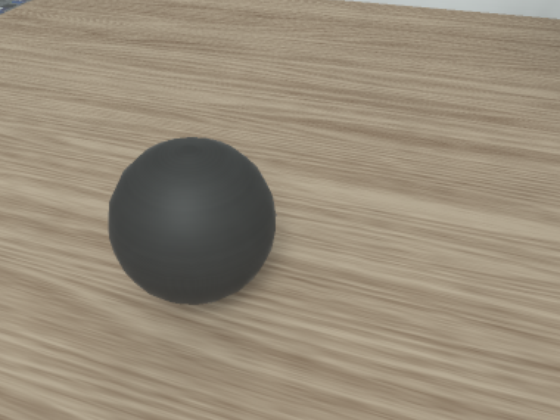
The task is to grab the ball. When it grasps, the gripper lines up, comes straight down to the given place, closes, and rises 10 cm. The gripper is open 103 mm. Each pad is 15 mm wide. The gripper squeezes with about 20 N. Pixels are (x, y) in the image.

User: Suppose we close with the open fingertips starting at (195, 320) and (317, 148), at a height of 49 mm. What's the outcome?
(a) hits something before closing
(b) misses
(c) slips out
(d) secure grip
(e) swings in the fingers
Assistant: c
